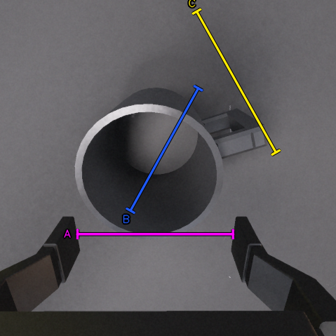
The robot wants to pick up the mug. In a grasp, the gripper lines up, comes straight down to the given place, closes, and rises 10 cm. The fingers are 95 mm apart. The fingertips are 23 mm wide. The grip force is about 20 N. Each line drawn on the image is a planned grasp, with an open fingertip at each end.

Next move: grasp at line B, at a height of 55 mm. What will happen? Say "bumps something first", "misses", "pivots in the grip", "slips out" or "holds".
holds
